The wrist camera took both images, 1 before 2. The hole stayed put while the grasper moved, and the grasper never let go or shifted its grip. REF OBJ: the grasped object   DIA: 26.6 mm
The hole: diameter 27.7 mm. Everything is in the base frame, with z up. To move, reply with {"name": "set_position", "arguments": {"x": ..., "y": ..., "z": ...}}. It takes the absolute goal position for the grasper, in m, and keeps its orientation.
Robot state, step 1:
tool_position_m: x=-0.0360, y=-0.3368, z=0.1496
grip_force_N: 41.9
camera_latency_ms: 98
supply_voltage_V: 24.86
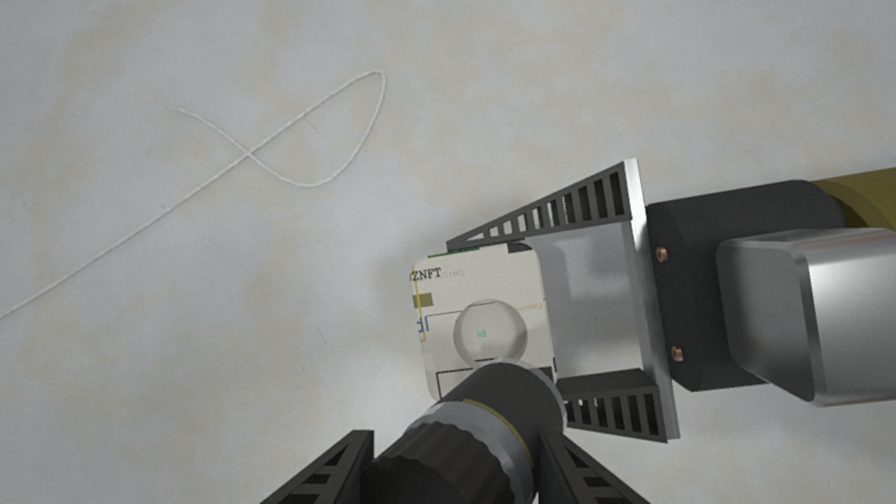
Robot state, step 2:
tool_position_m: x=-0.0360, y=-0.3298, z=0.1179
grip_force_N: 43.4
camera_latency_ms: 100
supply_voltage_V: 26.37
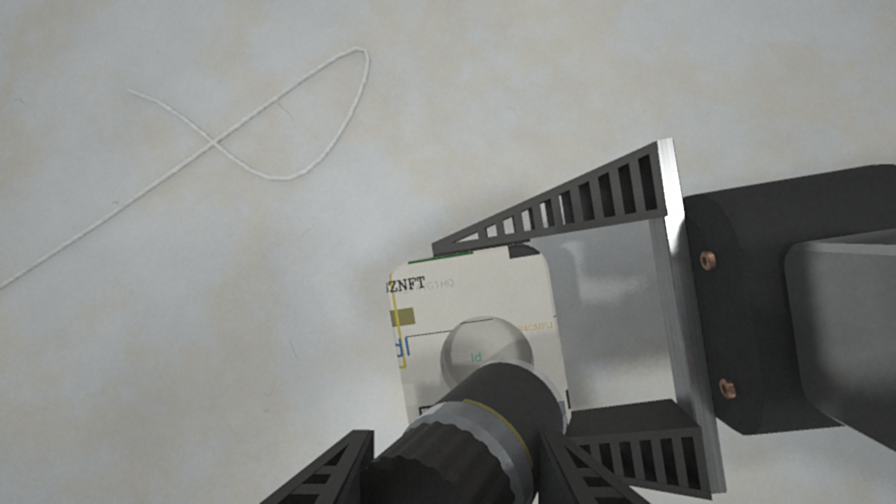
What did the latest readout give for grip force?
43.4 N

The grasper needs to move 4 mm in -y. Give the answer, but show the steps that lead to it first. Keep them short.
Now at x=-0.0360, y=-0.3298, z=0.1179
Move by x=0.0000, y=-0.0040, z=0.0000
x: -0.0360 + 0.0000 = -0.0360
y: -0.3298 - 0.0040 = -0.3338
z: 0.1179 + 0.0000 = 0.1179
Answer: {"name": "set_position", "arguments": {"x": -0.0360, "y": -0.3338, "z": 0.1179}}
